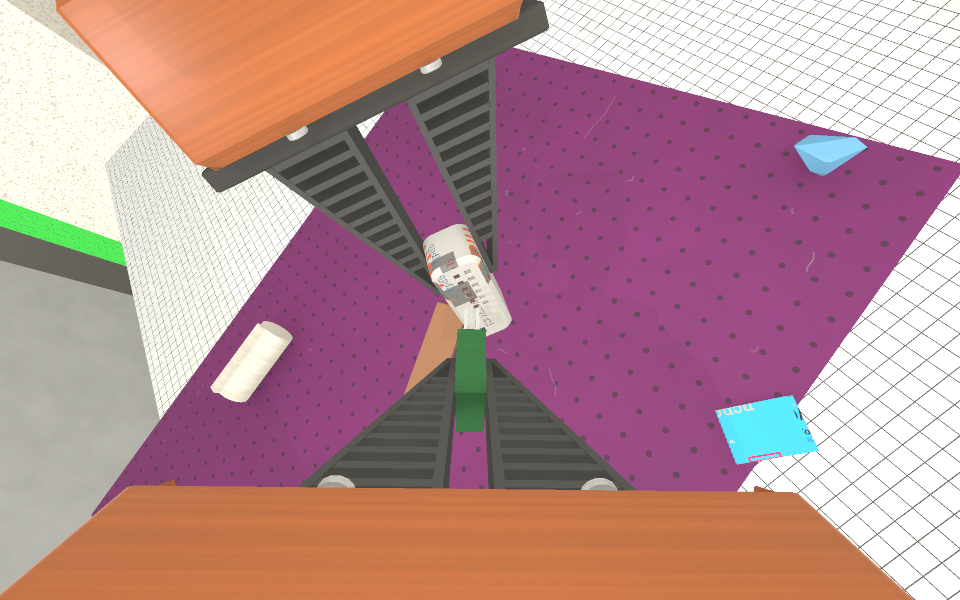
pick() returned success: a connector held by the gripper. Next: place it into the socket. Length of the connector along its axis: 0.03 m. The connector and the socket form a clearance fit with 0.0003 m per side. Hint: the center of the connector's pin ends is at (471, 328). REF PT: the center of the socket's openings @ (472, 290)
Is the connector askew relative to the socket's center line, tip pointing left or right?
right
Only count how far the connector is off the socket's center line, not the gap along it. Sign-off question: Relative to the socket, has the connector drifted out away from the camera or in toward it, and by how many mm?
Out away from the camera, 6 mm
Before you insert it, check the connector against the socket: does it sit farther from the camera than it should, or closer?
Farther
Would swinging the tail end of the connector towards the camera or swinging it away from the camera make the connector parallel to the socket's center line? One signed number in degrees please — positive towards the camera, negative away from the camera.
-7
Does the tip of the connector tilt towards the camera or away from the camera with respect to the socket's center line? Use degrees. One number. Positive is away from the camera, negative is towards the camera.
7
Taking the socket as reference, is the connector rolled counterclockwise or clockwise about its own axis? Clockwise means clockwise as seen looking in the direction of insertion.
clockwise
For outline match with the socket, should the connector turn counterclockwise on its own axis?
yes
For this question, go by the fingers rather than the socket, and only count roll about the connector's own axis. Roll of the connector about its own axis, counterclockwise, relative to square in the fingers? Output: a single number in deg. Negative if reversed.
0
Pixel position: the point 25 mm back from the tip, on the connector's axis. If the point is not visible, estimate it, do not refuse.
(470, 398)
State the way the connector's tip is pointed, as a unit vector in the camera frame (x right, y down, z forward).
[0.00, -0.72, 0.69]
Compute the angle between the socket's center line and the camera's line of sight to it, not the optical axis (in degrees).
51°
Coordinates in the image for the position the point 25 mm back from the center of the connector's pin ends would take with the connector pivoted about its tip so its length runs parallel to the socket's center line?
(492, 399)
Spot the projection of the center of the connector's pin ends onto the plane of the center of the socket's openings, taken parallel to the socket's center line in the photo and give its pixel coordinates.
(464, 305)
